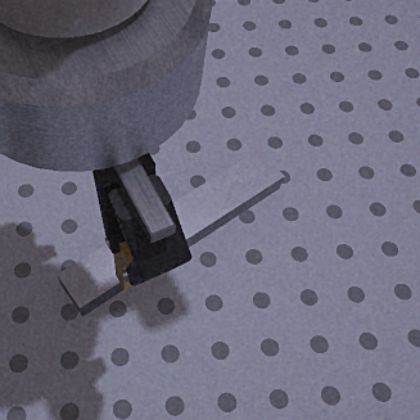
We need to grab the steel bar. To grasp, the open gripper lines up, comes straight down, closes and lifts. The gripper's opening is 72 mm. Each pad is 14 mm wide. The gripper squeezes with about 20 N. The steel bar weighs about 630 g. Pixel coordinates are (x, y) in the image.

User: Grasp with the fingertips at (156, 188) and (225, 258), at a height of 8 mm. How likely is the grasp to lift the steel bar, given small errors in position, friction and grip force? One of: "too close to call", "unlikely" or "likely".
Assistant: likely
